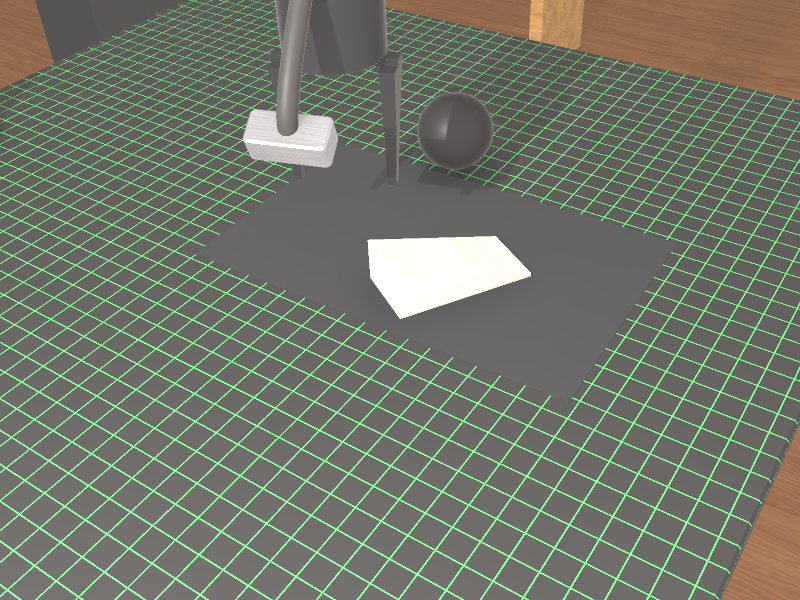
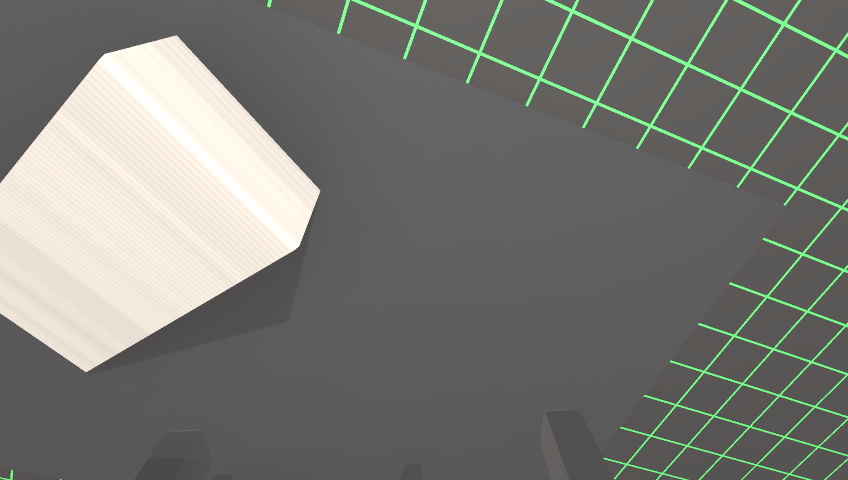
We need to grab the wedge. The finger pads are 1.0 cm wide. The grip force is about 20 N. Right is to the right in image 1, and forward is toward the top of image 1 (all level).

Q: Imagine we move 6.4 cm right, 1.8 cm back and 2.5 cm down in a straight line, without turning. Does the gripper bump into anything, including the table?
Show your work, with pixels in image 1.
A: Path of the gripper's tip: (346, 179) to (429, 216)
Height above the table: 7.8 cm to 5.3 cm
Nothing is in the way.
Answer: No
